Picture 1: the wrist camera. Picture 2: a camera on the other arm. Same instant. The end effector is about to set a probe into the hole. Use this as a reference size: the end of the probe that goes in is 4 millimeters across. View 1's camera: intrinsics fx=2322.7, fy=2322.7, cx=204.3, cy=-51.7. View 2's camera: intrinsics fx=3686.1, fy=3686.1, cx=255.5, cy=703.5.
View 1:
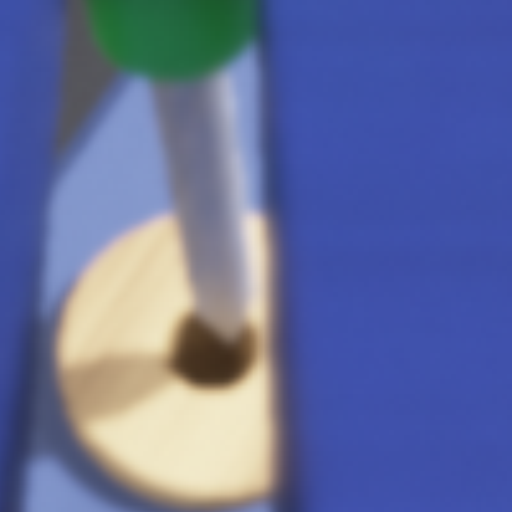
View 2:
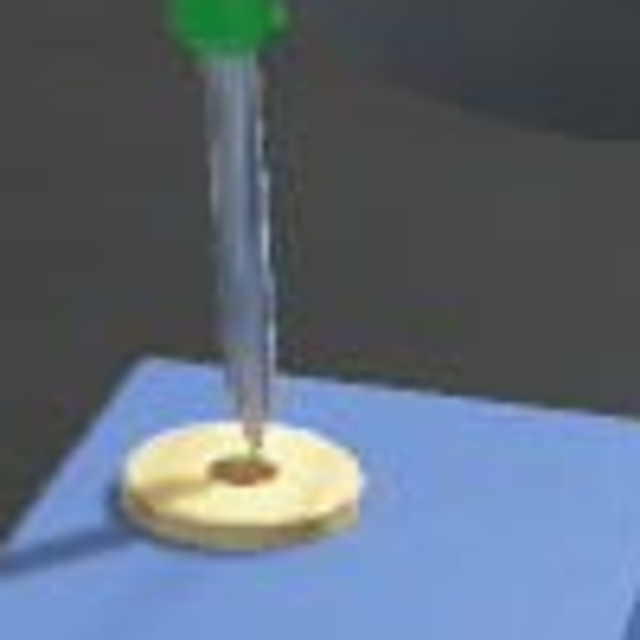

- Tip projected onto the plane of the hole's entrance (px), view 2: (255, 467)
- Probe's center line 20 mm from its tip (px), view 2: (239, 211)

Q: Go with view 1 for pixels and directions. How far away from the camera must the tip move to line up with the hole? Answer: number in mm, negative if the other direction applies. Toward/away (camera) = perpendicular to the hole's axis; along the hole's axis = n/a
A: 0
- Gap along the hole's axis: 1 mm
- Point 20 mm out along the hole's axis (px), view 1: (212, 187)
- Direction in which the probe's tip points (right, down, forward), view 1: [0.08, 0.59, 0.81]
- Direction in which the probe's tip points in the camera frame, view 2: [0.06, 0.88, 0.46]
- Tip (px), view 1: (230, 338)

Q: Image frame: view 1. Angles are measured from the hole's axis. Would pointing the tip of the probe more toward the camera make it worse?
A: Yes

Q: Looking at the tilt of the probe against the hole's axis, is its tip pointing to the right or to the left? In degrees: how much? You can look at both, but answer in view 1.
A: Right, 5 degrees

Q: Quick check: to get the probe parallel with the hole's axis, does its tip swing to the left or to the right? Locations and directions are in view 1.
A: Left
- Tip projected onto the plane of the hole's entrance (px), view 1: (230, 346)
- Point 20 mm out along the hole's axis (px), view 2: (248, 226)
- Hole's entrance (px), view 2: (241, 469)
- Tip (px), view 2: (255, 454)
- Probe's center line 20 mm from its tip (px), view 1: (202, 166)
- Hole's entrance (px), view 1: (211, 346)

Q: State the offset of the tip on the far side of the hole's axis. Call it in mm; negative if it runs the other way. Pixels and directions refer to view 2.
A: 0
